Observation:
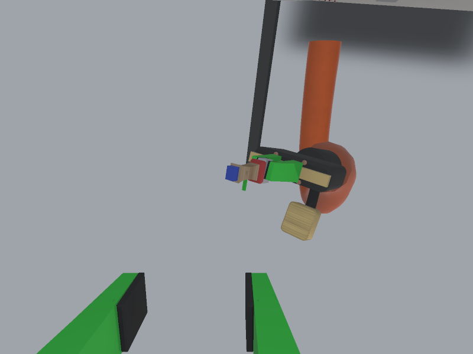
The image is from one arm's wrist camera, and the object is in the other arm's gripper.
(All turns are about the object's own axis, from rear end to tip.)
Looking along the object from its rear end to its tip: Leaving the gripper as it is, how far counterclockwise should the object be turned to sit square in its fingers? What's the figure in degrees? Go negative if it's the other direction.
4
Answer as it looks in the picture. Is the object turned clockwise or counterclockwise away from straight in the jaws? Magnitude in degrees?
Counterclockwise, 4°
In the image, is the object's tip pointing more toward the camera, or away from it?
Toward
